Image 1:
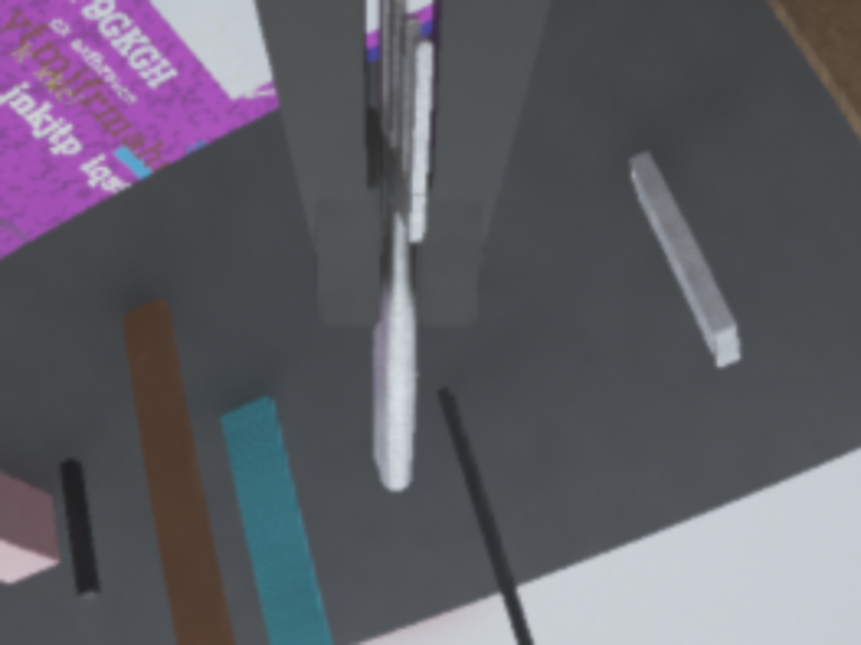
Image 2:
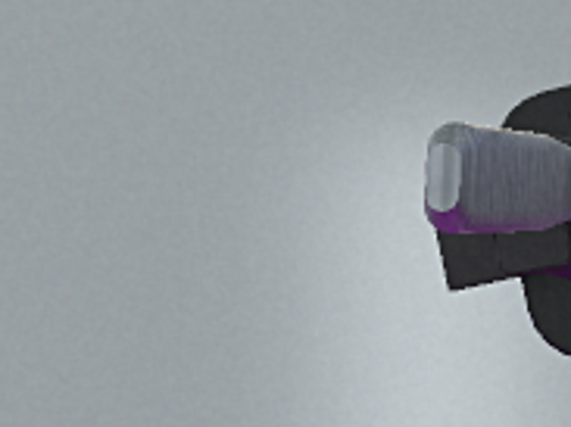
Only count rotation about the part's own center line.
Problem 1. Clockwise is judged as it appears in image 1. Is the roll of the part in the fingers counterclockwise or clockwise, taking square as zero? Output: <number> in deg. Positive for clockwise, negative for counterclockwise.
-16

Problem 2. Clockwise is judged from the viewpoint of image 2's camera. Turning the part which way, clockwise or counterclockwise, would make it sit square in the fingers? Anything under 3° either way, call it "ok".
counterclockwise

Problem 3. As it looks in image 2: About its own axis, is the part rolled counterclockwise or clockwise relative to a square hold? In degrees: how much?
16° clockwise

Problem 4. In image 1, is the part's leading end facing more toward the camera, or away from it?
away

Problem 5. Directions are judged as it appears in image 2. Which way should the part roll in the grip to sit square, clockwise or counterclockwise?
counterclockwise
